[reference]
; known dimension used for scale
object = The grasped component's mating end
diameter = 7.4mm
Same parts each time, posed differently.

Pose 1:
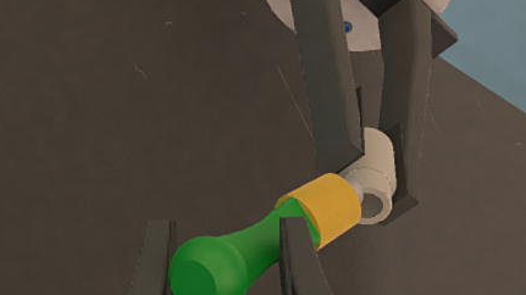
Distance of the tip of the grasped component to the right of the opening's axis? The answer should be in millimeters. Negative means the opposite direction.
-3.8

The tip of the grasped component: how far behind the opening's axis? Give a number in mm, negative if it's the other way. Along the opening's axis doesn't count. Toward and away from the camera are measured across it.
-7.9

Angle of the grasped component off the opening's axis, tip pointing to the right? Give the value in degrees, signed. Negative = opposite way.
23

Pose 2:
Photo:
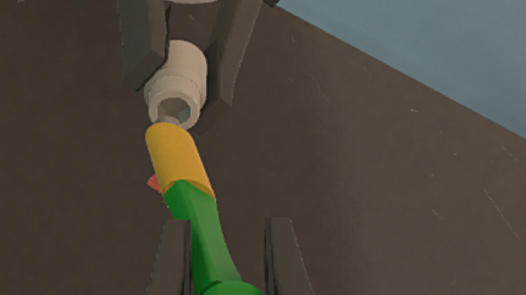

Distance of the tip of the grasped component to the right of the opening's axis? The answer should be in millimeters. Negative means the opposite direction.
-1.6

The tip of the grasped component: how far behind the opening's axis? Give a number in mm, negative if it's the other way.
0.2

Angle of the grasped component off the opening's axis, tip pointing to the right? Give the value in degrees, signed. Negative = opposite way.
-13

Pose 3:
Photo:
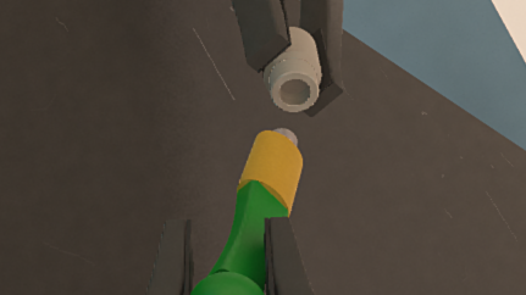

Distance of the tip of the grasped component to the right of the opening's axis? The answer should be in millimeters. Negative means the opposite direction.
-4.7

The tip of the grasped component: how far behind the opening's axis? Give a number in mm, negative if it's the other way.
-0.8

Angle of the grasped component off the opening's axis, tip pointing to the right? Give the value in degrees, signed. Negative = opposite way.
12

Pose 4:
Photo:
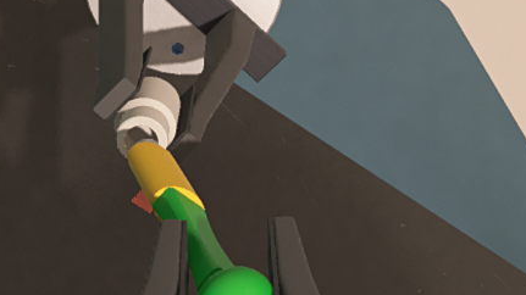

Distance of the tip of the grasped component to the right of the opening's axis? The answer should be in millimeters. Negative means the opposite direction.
1.7

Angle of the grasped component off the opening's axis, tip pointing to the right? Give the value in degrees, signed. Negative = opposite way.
-20

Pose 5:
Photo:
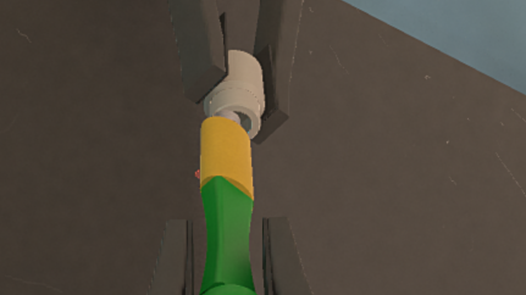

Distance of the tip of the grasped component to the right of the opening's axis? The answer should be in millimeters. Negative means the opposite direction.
-2.4

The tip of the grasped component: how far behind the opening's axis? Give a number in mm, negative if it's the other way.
-6.1

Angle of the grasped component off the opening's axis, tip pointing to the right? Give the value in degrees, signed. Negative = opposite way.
0

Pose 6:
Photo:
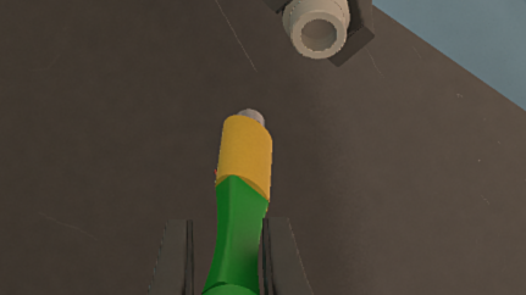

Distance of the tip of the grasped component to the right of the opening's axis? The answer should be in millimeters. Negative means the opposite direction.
-17.9

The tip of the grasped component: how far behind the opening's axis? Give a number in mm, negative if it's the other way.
22.2

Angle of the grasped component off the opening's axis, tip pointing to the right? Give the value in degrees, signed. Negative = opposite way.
3
